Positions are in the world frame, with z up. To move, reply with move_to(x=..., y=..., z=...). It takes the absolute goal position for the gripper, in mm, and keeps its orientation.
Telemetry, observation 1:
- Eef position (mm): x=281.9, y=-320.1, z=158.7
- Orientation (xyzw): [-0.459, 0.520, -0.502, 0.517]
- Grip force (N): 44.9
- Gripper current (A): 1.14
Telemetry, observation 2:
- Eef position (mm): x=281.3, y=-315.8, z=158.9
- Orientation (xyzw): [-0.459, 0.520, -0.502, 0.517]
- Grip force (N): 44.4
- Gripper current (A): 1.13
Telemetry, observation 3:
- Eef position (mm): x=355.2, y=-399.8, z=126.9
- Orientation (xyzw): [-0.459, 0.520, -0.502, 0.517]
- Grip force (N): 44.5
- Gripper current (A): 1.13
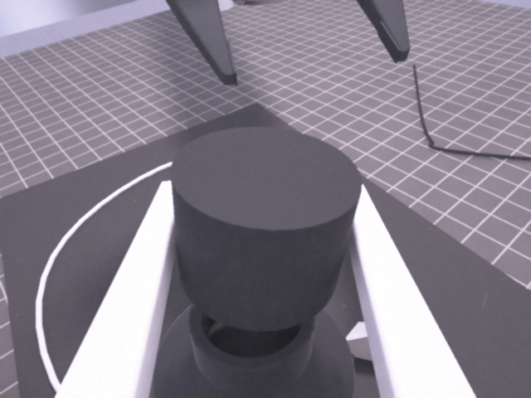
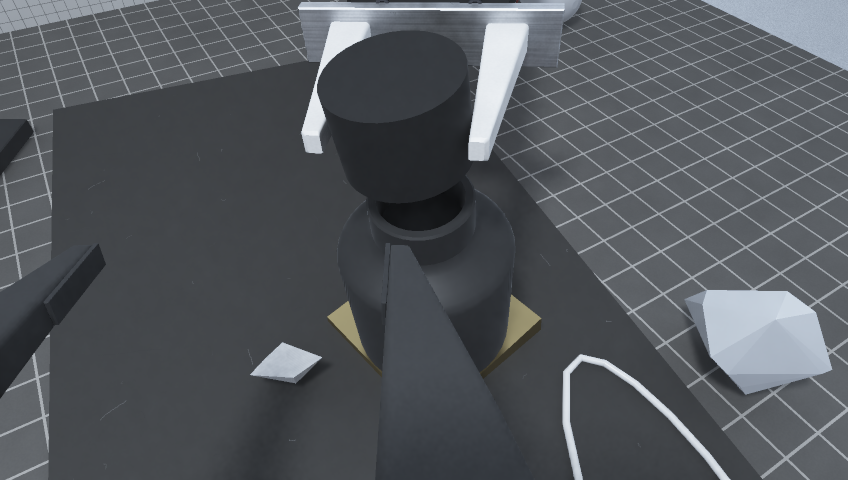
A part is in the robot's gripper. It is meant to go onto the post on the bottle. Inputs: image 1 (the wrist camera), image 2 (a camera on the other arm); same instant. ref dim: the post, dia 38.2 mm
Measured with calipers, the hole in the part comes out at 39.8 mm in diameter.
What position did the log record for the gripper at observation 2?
x=281.3, y=-315.8, z=158.9

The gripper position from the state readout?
x=355.2, y=-399.8, z=126.9
